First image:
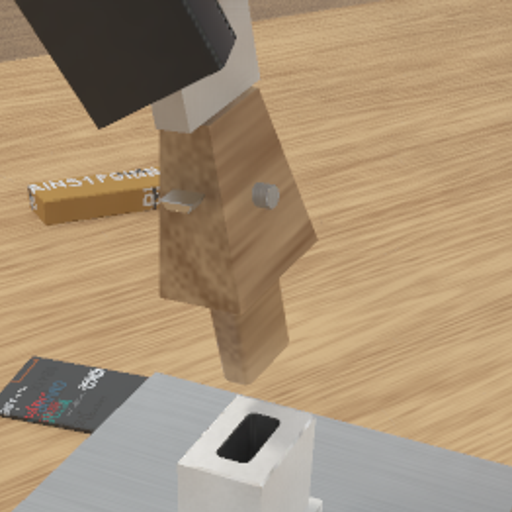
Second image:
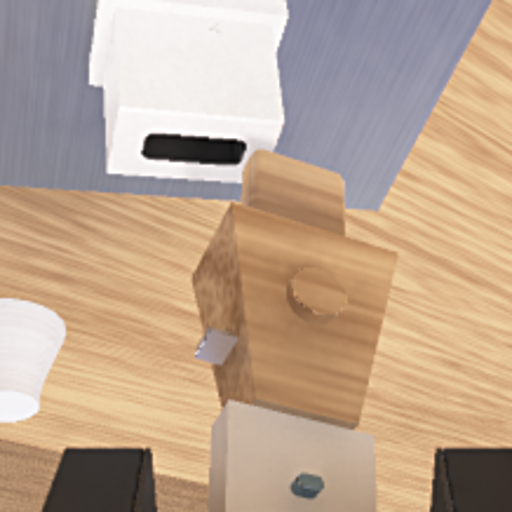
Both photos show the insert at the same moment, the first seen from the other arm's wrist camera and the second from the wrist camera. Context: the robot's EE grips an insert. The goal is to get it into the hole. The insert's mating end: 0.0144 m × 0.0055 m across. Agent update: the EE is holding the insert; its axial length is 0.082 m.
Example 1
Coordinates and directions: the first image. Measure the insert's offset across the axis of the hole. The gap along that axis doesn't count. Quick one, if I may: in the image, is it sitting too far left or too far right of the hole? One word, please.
right
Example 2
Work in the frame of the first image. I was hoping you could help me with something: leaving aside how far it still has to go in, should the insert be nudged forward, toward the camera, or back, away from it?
forward
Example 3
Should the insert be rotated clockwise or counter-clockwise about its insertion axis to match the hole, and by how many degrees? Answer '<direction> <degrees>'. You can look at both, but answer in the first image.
counter-clockwise 9
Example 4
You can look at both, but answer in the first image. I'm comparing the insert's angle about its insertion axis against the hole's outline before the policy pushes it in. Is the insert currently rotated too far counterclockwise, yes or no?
No.
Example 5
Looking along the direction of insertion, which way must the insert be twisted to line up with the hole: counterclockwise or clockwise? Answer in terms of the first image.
counterclockwise
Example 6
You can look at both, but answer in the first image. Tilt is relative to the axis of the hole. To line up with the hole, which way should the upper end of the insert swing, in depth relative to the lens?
Away from the lens
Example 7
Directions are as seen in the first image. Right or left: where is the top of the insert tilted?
left
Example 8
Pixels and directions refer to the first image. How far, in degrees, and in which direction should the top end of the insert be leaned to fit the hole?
11° to the right
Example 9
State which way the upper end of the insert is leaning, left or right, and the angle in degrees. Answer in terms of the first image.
Left, 11 degrees
